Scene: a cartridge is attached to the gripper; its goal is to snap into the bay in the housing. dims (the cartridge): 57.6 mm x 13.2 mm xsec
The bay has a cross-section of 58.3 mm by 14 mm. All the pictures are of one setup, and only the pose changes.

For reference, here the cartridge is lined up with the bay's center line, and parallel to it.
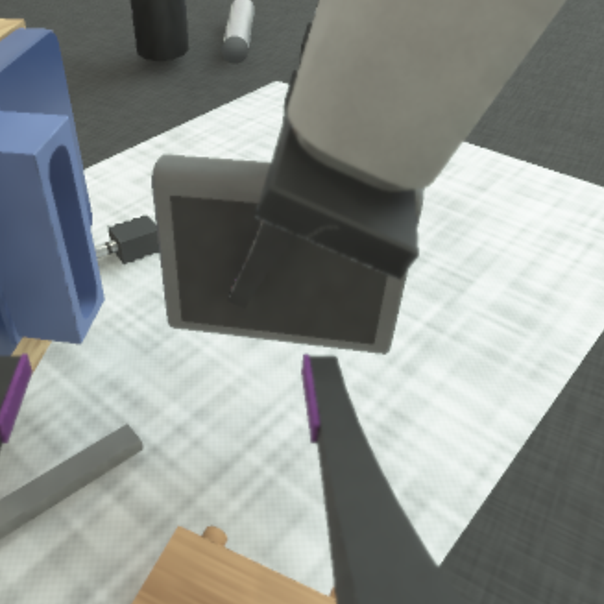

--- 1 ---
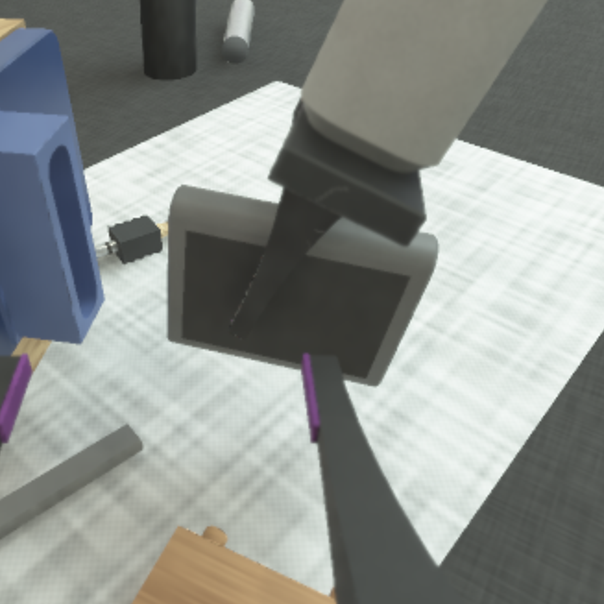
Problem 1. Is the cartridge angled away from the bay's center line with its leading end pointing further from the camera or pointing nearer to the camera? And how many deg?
4 degrees nearer

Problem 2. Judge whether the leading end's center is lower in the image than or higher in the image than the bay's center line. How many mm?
6.0 mm lower

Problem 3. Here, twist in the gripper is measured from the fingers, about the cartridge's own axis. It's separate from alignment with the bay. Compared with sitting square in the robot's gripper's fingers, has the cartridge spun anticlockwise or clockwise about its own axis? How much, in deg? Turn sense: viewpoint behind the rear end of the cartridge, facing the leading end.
15 degrees anticlockwise
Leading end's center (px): (172, 269)
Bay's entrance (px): (75, 239)
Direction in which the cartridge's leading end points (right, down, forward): [-0.97, -0.21, 0.08]

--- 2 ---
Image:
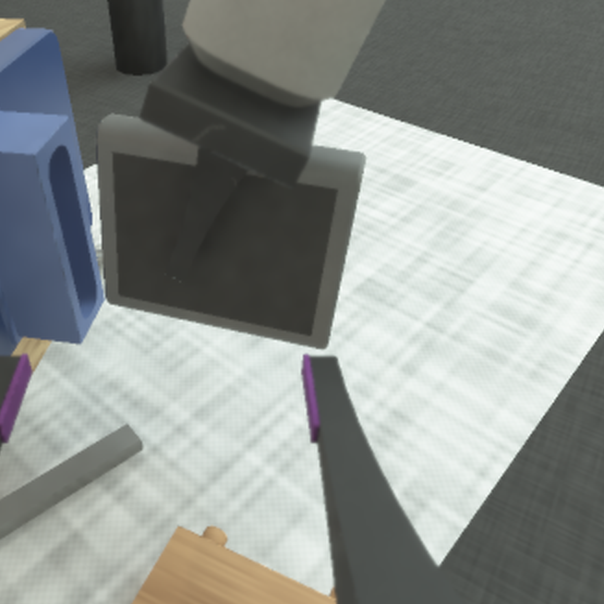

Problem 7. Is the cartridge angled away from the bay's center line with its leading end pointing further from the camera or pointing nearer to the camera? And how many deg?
2 degrees further

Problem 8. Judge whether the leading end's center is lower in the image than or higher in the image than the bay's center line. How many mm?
7.7 mm higher

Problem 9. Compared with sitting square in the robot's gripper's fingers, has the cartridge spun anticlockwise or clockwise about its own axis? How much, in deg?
3 degrees clockwise
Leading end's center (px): (108, 215)
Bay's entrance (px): (75, 239)
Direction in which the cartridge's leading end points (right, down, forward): [-0.96, -0.20, 0.18]

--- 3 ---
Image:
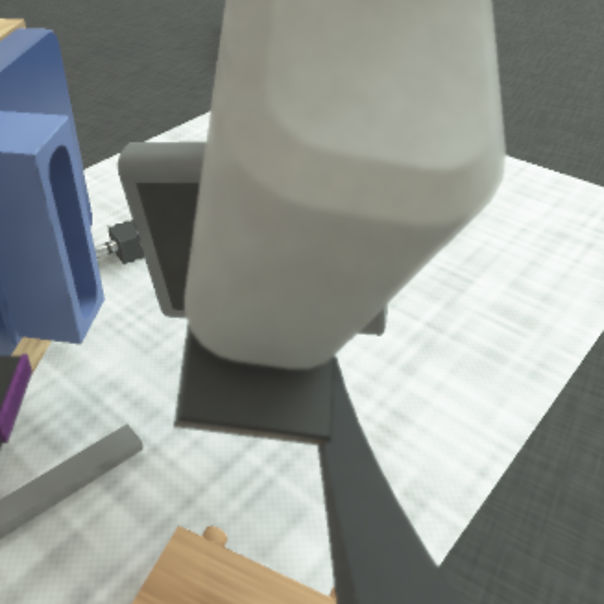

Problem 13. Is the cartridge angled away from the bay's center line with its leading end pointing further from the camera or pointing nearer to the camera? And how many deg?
9 degrees further

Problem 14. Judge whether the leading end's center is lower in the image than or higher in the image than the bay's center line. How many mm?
2.8 mm higher

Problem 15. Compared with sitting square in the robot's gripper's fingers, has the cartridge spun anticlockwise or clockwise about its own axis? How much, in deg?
25 degrees clockwise
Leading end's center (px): (148, 236)
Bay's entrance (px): (75, 239)
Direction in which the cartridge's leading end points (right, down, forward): [-0.94, -0.08, 0.32]

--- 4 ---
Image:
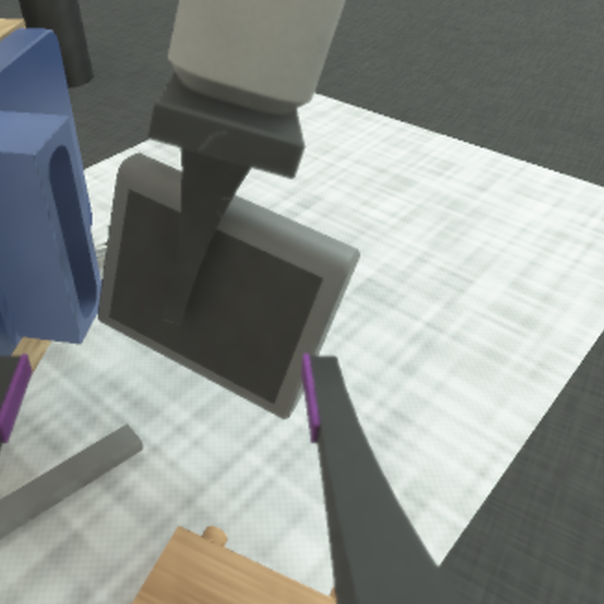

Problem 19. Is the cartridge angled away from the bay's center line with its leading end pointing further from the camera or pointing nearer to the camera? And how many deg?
8 degrees further

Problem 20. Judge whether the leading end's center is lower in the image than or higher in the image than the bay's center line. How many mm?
0.3 mm higher

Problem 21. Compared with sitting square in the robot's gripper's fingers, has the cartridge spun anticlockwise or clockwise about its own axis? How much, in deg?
4 degrees anticlockwise
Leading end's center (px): (117, 242)
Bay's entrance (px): (75, 239)
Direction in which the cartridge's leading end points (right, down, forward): [-0.87, -0.43, 0.25]

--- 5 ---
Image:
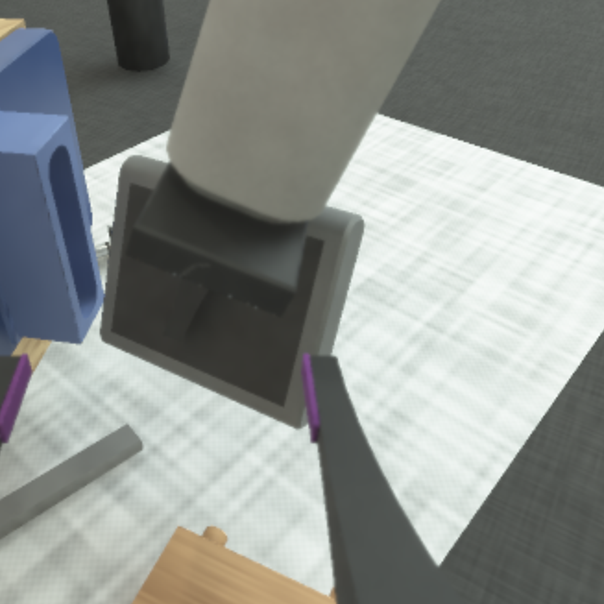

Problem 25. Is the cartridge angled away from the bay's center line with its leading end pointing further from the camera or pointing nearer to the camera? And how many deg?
18 degrees further

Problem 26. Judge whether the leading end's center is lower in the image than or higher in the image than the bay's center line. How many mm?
2.5 mm lower

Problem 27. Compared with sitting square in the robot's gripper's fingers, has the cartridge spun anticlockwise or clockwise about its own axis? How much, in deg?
25 degrees clockwise
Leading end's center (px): (121, 252)
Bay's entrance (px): (75, 239)
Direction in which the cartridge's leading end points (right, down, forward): [-0.85, -0.32, 0.43]

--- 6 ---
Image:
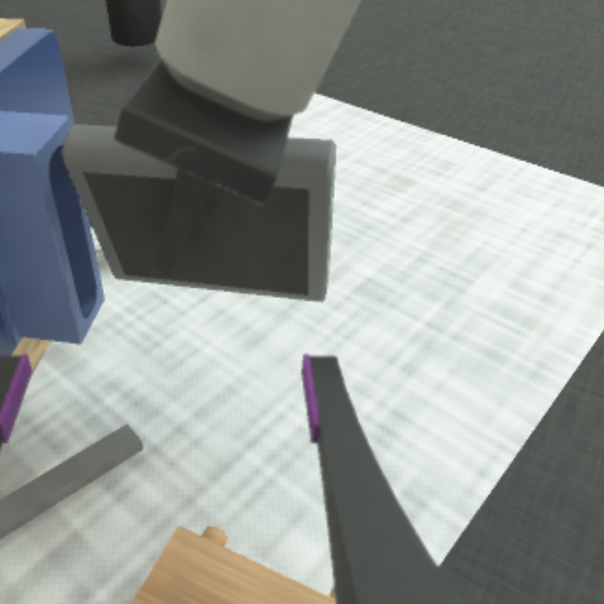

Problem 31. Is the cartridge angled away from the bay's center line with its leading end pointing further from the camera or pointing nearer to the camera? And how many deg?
2 degrees further

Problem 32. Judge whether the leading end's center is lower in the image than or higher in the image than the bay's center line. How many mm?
9.0 mm higher

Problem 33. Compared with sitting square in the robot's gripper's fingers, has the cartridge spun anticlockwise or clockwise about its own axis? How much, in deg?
15 degrees anticlockwise
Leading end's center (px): (97, 210)
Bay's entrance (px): (75, 239)
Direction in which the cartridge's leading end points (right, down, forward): [-0.97, -0.11, 0.20]
